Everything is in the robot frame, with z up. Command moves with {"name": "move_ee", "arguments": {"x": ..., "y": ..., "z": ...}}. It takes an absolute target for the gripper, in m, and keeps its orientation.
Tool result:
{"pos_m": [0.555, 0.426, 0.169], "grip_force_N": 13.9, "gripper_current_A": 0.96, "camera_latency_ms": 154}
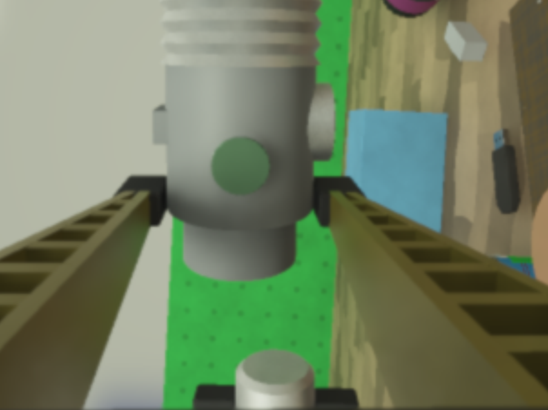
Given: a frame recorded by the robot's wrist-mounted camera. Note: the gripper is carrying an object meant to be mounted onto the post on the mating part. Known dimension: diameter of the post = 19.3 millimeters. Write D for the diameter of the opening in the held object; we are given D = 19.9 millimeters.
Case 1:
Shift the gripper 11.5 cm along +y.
{"name": "move_ee", "arguments": {"x": 0.555, "y": 0.541, "z": 0.169}}
